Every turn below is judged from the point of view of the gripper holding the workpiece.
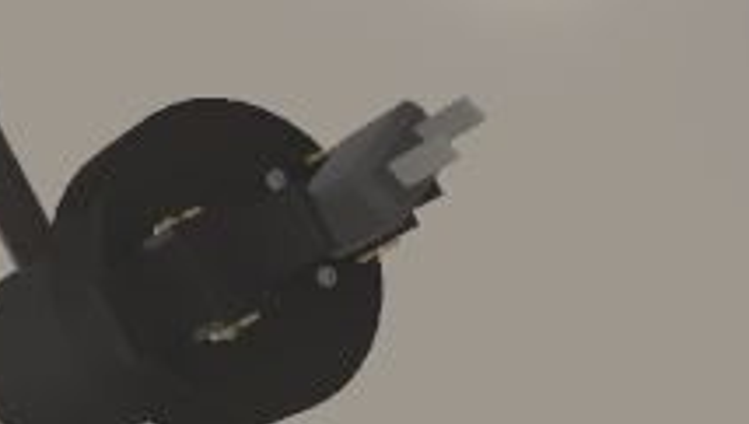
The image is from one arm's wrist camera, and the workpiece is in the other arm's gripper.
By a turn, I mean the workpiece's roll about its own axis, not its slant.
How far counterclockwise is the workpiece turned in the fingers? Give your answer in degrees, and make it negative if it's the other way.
-21
